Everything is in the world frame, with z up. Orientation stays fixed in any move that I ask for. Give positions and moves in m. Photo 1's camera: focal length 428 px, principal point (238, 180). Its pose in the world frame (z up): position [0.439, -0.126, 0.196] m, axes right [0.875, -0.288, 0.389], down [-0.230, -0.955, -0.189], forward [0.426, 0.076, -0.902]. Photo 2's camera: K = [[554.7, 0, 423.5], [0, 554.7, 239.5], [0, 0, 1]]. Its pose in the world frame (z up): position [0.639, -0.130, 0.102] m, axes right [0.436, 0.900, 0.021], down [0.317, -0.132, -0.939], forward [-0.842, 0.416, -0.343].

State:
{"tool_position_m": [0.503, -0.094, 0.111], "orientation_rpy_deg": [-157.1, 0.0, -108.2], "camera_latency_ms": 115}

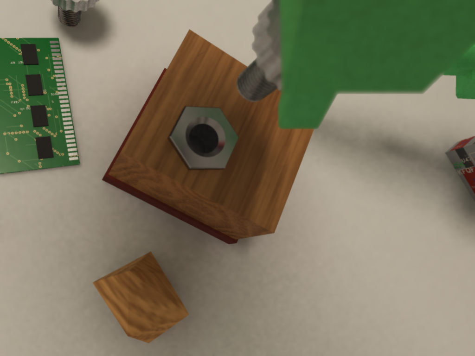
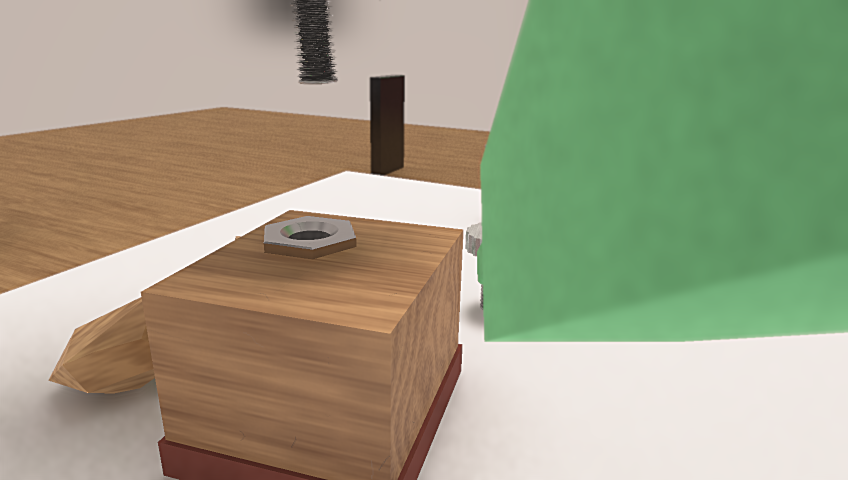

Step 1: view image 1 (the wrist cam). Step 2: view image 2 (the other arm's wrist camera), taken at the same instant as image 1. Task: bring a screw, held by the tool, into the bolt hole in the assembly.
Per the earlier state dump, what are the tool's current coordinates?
[0.503, -0.094, 0.111]
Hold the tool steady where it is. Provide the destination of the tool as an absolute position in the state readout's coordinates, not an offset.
[0.503, -0.094, 0.111]
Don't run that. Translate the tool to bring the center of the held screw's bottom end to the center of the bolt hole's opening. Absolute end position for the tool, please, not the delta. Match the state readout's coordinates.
[0.501, -0.098, 0.072]
